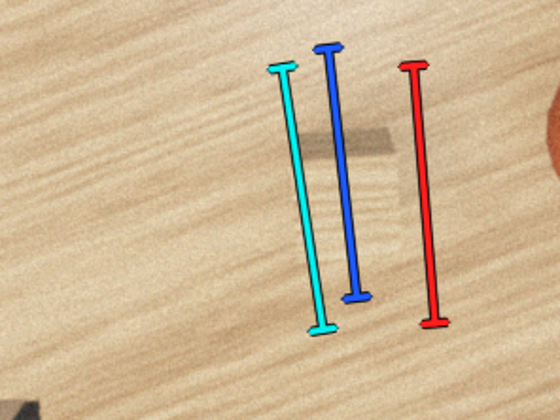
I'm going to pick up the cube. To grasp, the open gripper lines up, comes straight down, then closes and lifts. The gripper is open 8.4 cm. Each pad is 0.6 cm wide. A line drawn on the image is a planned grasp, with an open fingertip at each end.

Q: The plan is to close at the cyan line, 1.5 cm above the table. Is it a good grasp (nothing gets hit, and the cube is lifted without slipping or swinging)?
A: Yes
